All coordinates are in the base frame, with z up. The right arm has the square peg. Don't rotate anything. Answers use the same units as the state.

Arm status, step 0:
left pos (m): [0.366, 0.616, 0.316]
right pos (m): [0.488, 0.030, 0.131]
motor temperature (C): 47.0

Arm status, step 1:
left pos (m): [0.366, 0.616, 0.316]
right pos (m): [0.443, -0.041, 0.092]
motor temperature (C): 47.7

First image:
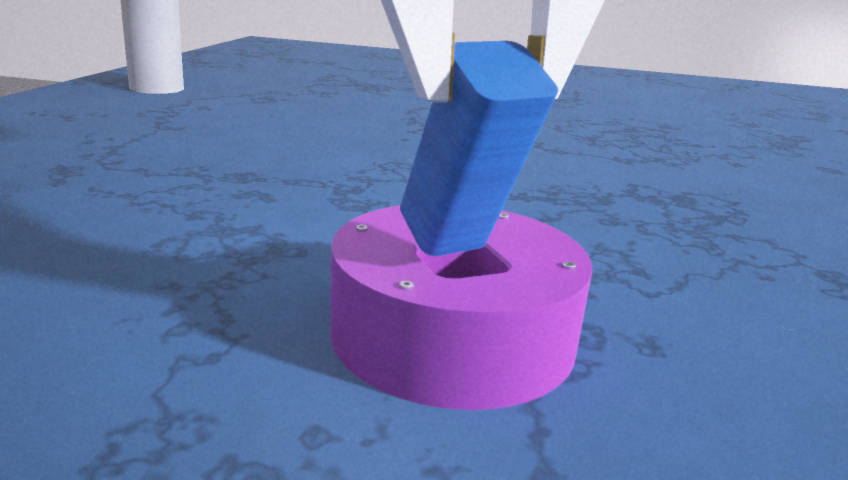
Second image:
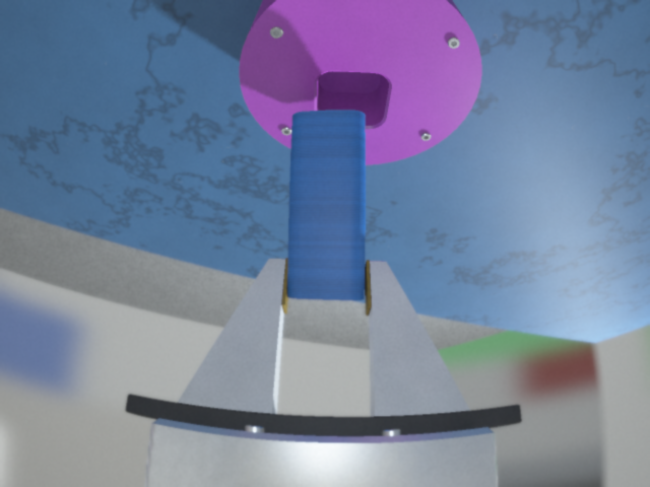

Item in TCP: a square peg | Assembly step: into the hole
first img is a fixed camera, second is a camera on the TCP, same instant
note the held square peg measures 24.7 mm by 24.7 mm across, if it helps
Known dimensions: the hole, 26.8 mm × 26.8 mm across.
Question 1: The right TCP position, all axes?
[0.443, -0.041, 0.092]
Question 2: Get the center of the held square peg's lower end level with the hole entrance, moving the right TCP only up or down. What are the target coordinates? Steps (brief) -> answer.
Now at [0.443, -0.041, 0.092]
Move by [0.000, 0.000, -0.013]
x: 0.443 + 0.000 = 0.443
y: -0.041 + 0.000 = -0.041
z: 0.092 - 0.013 = 0.079
Answer: [0.443, -0.041, 0.079]
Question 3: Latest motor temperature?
47.7 C
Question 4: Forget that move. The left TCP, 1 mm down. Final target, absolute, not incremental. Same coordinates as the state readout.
[0.366, 0.616, 0.315]
